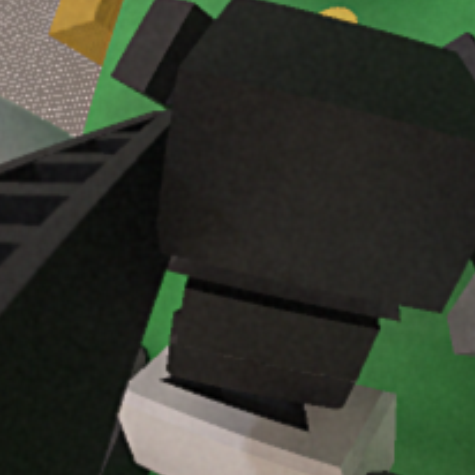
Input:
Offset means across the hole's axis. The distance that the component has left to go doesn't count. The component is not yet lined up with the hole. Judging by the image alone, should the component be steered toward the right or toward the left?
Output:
Toward the left
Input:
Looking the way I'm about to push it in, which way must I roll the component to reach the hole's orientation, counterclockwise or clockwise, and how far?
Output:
Clockwise, 25°.
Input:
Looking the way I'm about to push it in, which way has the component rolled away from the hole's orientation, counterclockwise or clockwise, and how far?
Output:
Counterclockwise, 25°.
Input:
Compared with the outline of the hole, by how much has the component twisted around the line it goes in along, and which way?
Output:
Anticlockwise, 25°.
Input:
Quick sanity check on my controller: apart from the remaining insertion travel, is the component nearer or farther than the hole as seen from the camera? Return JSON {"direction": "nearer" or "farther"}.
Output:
{"direction": "nearer"}
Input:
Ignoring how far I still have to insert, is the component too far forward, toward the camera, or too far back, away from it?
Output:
It's too far forward.
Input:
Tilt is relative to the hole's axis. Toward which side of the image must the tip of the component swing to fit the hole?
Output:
Right
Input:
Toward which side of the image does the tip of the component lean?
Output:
Left
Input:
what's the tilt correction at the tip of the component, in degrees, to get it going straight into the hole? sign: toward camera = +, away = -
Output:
+13°
